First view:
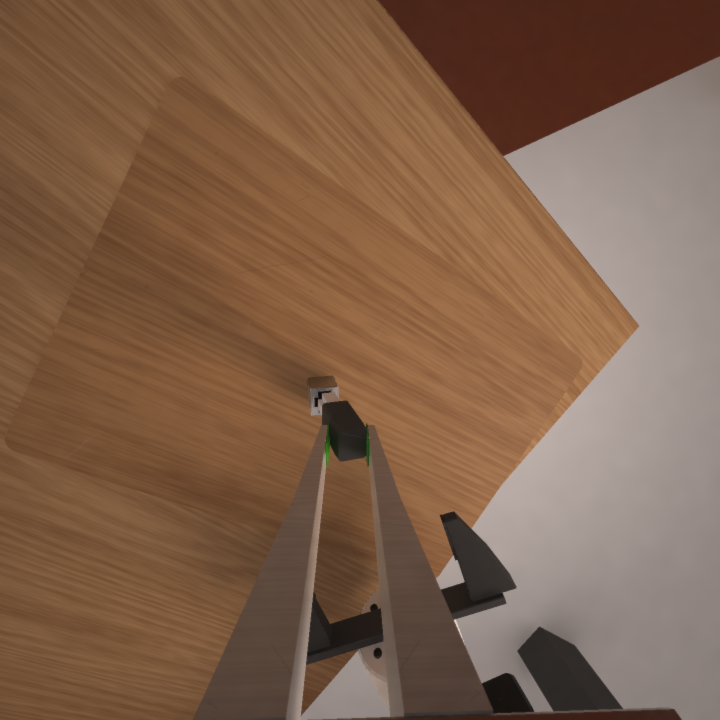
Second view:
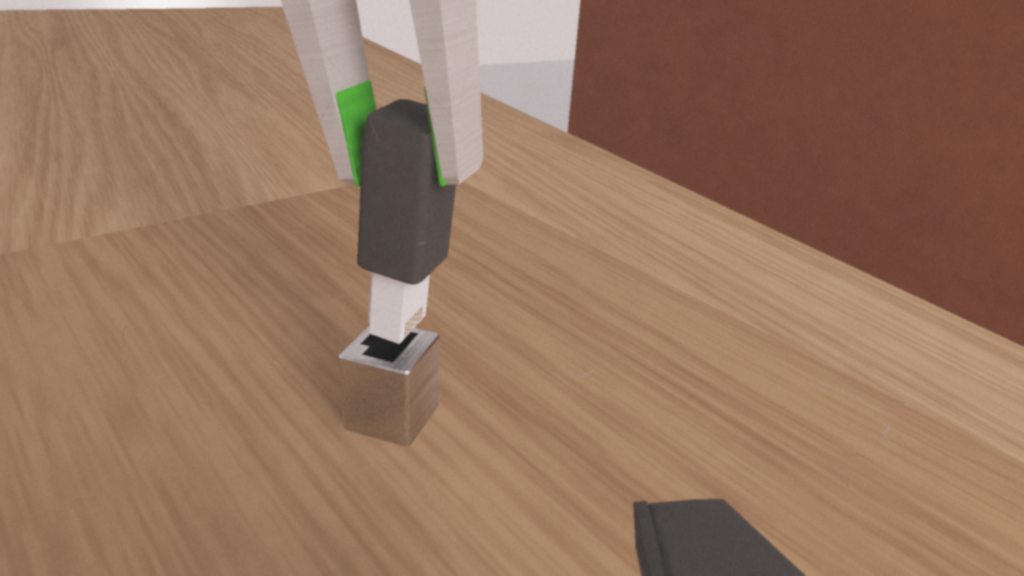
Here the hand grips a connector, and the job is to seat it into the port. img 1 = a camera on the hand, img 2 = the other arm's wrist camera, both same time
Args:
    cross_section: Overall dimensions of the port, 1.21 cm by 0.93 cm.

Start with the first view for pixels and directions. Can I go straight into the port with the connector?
No. Tilt the connector's rear end 5° left and 3° toward the camera, pivoting on its tip. Shift the connector 1 mm left and 1 mm away from the camera. Then guide it straight in.
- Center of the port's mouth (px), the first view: (325, 401)
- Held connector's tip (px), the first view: (328, 402)
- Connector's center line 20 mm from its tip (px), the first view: (337, 419)
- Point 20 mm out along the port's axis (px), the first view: (329, 417)
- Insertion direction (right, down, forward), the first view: [-0.22, -0.27, 0.94]
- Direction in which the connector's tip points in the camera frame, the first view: [-0.32, -0.28, 0.90]
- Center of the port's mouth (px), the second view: (390, 343)
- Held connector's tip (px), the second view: (398, 324)
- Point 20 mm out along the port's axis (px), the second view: (388, 256)
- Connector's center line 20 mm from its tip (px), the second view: (405, 238)
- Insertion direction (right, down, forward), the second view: [-0.06, 0.88, 0.47]
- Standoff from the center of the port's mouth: 4 mm
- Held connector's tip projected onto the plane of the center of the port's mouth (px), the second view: (398, 342)
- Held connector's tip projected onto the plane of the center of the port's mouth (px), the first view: (327, 399)
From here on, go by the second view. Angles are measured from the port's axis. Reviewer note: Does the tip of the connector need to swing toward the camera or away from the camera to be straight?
The tip needs to swing 4° toward the camera.
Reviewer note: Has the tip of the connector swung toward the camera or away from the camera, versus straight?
The tip has swung 4° away from the camera.
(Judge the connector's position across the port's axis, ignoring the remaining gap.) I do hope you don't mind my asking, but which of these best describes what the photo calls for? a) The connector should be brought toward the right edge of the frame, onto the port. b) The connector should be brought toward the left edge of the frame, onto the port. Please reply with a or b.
b
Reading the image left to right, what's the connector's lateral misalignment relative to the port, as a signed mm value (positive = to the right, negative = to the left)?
+2 mm
